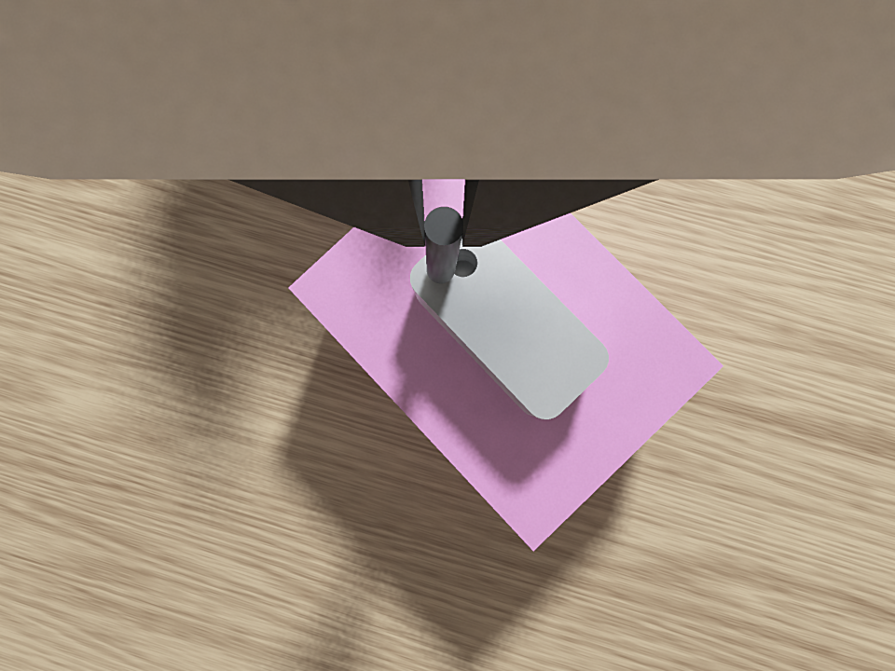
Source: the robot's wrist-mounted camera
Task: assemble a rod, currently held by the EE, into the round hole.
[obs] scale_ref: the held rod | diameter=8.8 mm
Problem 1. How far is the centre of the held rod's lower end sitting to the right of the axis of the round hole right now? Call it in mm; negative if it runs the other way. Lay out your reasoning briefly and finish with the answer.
Tip at [440, 269], round hole at [463, 262]
Gap along the axis ≈ 2.8 mm
Pushed straight in, it lands at [441, 271]
Its miss has a component of 22.1 px to the left
Scale that way ≈ 3.19 px/mm
Offset = 22.1 / 3.19 = 6.9 mm
Answer: -6.9
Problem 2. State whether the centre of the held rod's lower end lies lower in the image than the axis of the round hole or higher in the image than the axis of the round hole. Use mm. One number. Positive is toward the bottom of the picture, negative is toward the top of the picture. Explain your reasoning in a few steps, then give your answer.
Tip at [440, 269], round hole at [463, 262]
Gap along the axis ≈ 2.8 mm
Pushed straight in, it lands at [441, 271]
Its miss has a component of 8.4 px toward the bottom of the picture
Scale that way ≈ 3.14 px/mm
Offset = 8.4 / 3.14 = 2.7 mm
Answer: 2.7
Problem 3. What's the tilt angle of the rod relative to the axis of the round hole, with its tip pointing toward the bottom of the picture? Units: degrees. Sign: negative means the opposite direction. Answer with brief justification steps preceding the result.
Tip at [440, 269]
50 mm back along its center line: [444, 227]
If it were straight, that would be at [433, 222]
The difference has a component of 4.9 px toward the bottom of the picture
At about 4.37 px/mm, that's 4.9 / 4.37 = 1.1 mm
Its tail end leans asin(1.1 / 50) = 1° that way, so its tip points toward the top of the picture
Answer: -1
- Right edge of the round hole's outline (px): [477, 262]
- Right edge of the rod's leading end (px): [454, 269]
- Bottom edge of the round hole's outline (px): [463, 277]
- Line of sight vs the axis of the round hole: 13°
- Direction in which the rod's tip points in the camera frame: [-0.02, 0.07, 1.00]
